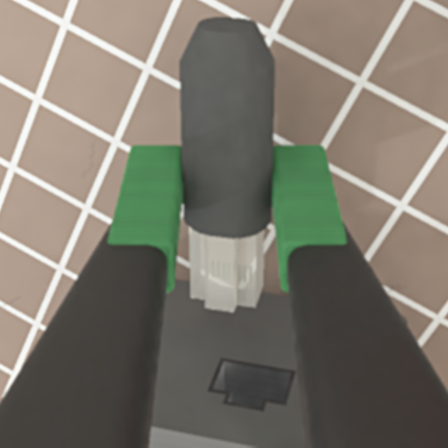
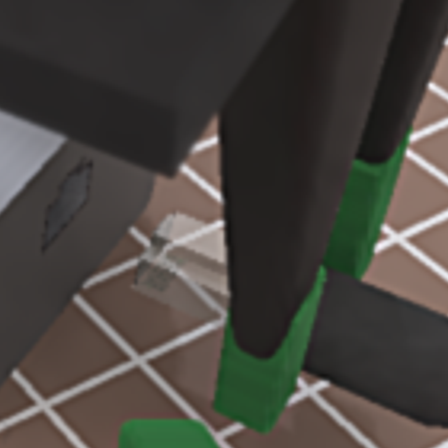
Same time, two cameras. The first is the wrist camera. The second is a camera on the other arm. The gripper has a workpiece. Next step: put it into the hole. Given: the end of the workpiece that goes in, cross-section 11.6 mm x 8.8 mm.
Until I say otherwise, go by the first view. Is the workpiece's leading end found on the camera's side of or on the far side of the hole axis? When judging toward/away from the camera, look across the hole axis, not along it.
Far side
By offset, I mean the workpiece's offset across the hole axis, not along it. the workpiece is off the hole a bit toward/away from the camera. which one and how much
away, 9.3 mm
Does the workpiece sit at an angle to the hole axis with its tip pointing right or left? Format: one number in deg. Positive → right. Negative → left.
-1
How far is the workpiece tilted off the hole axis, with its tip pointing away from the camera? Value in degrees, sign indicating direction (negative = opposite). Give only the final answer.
0
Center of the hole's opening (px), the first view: (252, 380)
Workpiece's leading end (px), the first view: (227, 292)
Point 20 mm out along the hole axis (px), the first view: (251, 284)
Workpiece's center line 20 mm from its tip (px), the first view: (227, 193)
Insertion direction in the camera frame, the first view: [0.02, 0.92, 0.39]
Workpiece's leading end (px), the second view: (154, 250)
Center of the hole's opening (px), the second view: (67, 205)
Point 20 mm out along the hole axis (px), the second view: (197, 257)
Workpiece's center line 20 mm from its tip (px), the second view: (284, 305)
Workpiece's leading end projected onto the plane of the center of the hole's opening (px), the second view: (82, 221)
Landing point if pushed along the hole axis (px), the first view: (228, 345)
